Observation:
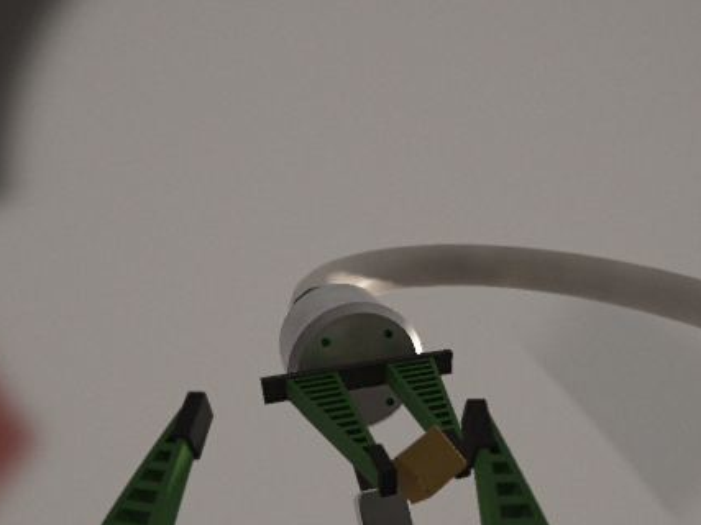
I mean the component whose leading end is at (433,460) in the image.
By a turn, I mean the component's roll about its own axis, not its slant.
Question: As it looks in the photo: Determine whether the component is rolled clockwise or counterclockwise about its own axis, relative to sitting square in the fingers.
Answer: Counterclockwise
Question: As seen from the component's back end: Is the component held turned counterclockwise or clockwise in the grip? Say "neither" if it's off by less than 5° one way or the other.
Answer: Clockwise
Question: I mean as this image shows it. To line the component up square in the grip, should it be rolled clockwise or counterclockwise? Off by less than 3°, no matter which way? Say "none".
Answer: Clockwise
